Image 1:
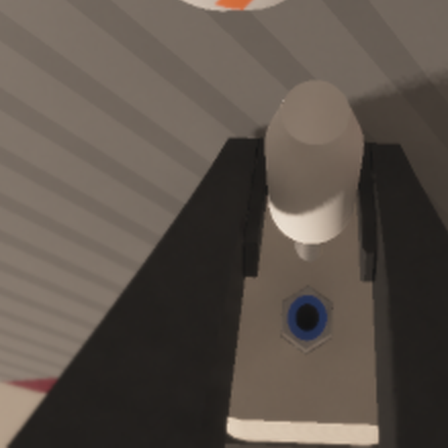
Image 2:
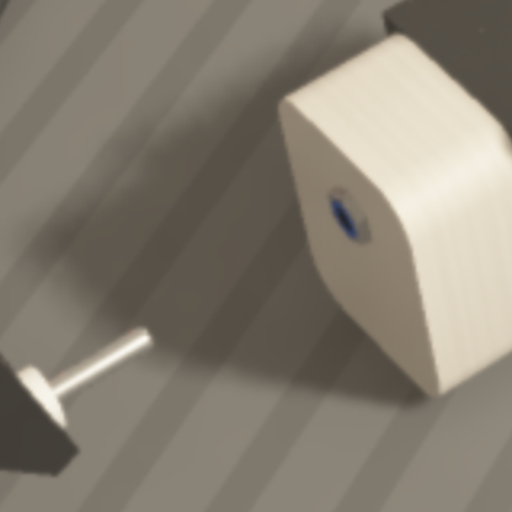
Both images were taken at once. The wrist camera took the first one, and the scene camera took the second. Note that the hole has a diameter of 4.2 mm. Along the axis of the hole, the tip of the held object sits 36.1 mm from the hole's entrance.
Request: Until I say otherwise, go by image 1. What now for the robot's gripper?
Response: It's lined up and straight, so slide it straight in.
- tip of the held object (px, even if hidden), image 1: (310, 247)
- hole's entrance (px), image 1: (307, 317)
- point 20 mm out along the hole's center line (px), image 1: (308, 282)
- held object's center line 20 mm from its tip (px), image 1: (312, 190)
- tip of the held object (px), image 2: (148, 336)
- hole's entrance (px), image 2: (344, 219)
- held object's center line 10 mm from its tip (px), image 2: (92, 369)
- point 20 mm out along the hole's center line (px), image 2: (236, 283)
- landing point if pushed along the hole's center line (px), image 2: (344, 219)
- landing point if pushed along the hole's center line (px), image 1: (307, 317)
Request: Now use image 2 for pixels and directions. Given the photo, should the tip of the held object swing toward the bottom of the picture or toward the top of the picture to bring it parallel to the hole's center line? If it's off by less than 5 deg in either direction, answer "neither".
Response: neither
